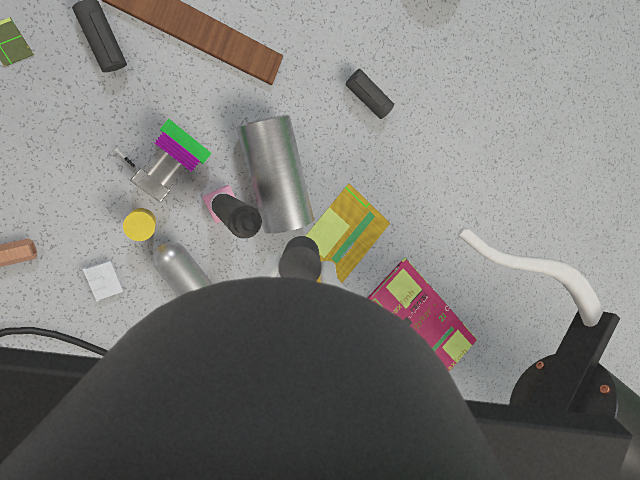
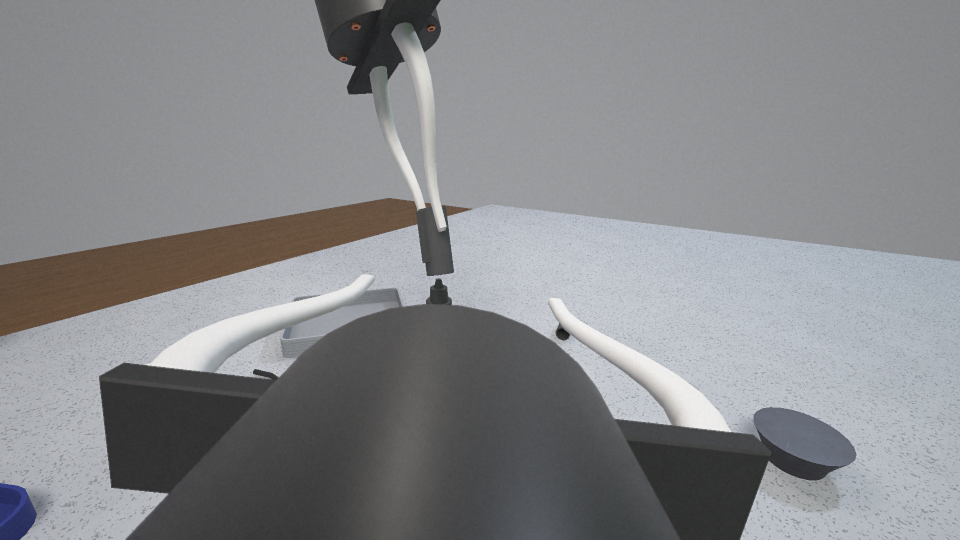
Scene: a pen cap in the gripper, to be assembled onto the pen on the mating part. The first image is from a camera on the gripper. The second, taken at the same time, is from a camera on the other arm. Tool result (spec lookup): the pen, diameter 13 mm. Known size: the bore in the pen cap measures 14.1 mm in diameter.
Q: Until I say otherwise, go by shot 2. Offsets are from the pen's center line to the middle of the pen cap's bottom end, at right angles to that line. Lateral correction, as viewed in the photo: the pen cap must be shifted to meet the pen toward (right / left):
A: Left

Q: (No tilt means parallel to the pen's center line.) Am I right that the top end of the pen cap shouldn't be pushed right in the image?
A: No

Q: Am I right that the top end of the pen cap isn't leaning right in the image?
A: Yes

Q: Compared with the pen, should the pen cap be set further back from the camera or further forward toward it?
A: Further back

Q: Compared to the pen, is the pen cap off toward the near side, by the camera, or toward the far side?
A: Toward the near side, 25.6 mm.

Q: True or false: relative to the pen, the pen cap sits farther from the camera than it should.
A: False

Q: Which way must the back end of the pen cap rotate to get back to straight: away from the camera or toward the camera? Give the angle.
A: Toward the camera, 17°

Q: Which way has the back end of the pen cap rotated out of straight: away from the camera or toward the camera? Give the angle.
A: Away from the camera, 17°
